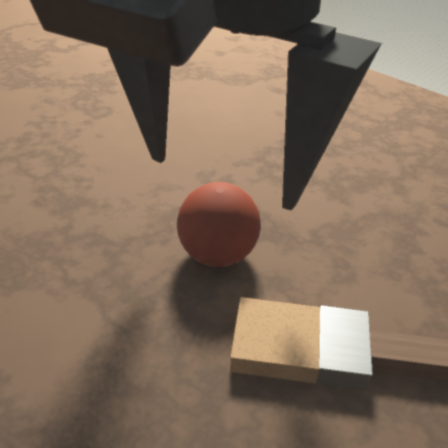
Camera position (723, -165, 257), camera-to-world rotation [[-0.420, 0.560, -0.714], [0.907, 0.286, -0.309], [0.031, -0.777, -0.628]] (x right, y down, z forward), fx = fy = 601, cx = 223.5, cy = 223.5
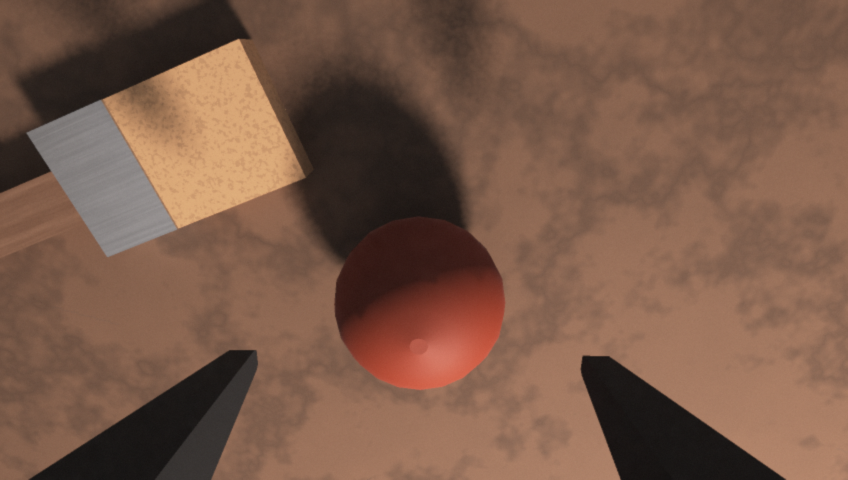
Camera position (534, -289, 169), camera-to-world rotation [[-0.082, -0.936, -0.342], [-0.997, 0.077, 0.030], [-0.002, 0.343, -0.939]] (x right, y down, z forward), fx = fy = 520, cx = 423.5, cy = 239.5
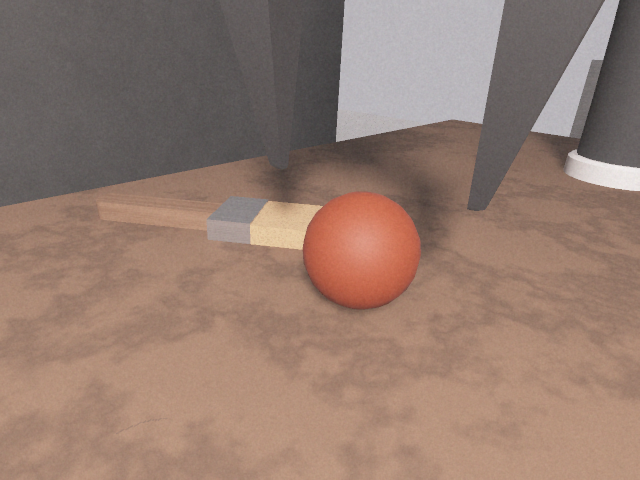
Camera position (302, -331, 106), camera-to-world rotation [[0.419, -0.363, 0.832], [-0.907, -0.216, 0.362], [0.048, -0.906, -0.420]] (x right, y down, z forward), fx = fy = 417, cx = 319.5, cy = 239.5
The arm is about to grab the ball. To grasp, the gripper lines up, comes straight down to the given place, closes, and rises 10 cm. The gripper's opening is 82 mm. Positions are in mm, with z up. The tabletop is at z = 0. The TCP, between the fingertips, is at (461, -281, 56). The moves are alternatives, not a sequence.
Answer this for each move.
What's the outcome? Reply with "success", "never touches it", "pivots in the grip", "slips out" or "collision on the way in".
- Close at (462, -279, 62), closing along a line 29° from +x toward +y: never touches it
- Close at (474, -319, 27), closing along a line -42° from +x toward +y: collision on the way in
